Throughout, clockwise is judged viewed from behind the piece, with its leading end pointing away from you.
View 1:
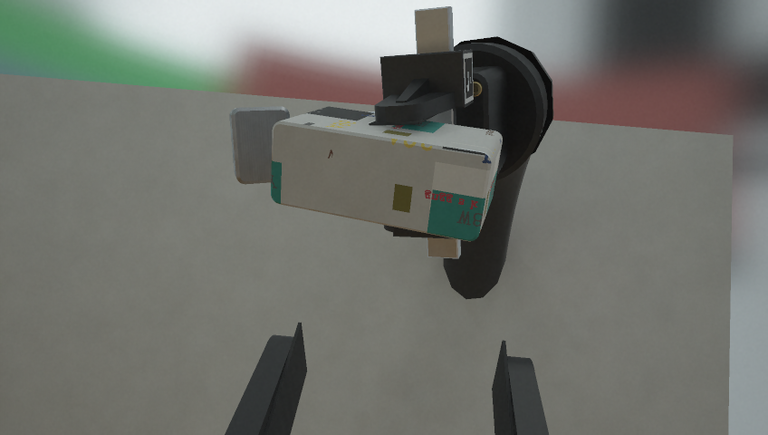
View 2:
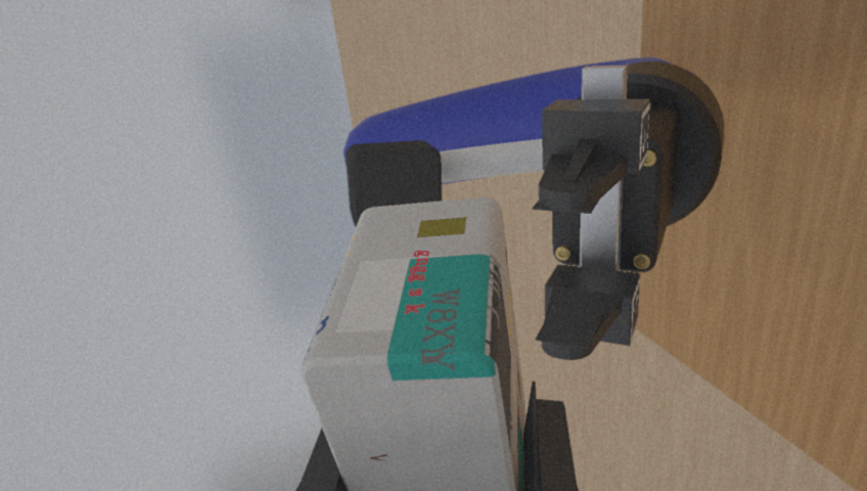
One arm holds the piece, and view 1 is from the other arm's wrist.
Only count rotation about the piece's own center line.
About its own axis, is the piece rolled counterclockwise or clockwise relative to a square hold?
counterclockwise
